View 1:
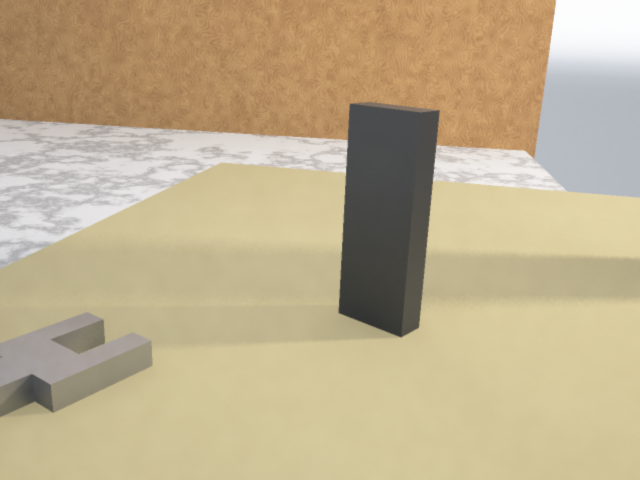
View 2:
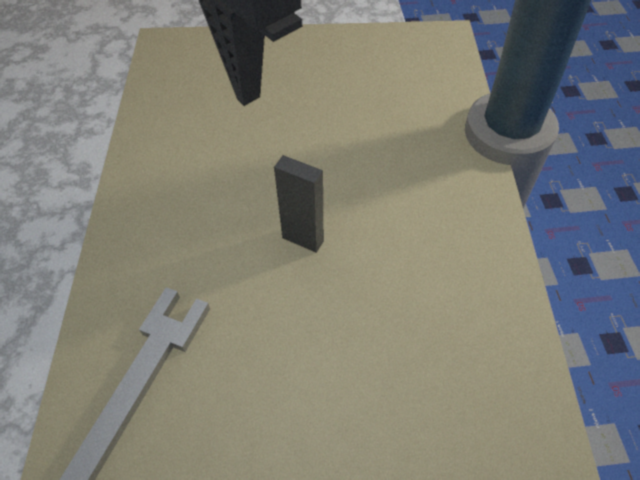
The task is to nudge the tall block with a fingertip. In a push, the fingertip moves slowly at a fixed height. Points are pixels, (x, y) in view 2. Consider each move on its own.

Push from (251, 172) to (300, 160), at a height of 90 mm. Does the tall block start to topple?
Yes.

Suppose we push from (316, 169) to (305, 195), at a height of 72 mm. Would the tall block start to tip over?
Yes

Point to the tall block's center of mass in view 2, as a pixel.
(300, 207)
